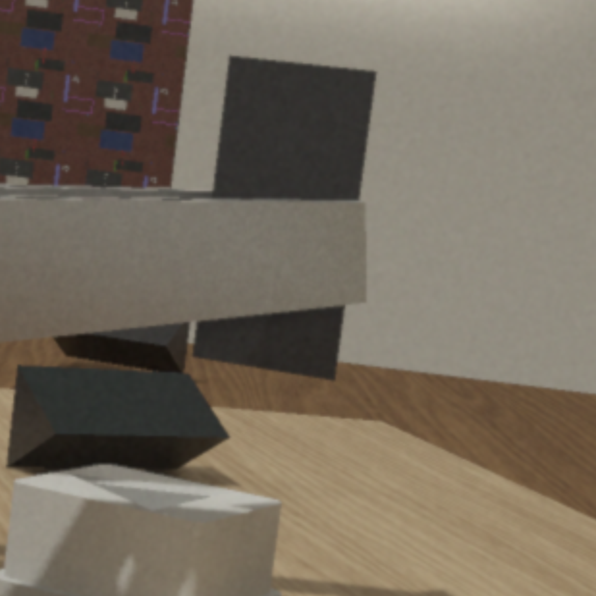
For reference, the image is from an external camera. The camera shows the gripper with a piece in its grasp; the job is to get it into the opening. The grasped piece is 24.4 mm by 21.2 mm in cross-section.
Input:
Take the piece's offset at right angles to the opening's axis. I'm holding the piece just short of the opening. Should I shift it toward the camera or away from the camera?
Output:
I should shift it away from the camera.

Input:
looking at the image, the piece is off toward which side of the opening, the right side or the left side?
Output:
the right side
